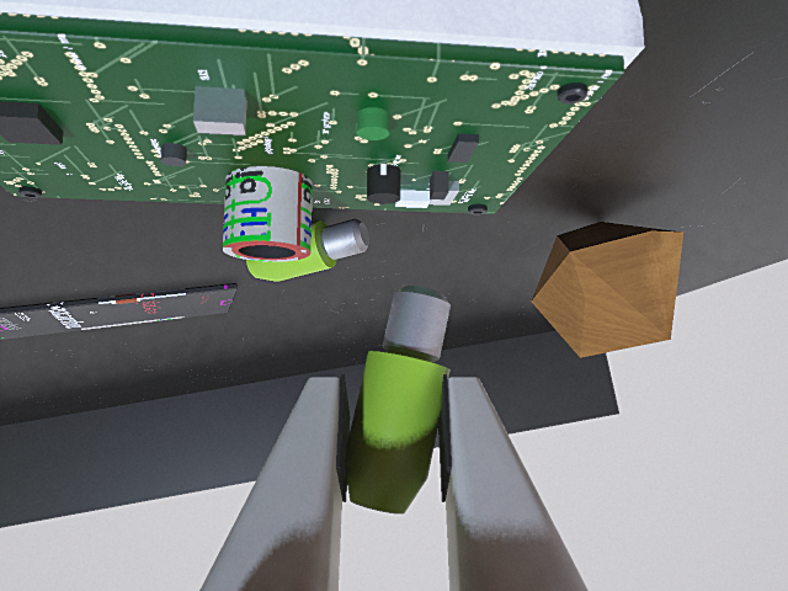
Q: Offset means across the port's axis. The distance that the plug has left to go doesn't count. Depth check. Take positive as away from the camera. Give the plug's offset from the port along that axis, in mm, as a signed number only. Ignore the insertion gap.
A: -6.0

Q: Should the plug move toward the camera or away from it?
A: away

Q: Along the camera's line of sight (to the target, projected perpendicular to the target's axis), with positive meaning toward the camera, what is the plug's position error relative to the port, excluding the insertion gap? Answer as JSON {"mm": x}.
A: {"mm": 6.0}

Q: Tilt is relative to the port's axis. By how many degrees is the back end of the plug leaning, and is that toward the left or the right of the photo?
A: 12.5°, toward the left.

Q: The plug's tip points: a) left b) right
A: b

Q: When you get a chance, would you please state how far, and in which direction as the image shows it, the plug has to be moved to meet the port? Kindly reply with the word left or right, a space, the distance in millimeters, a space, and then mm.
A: left 31.5 mm

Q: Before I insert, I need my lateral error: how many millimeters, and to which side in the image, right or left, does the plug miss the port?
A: 31.5 mm, right

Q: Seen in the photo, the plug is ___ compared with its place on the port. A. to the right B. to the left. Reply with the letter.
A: A
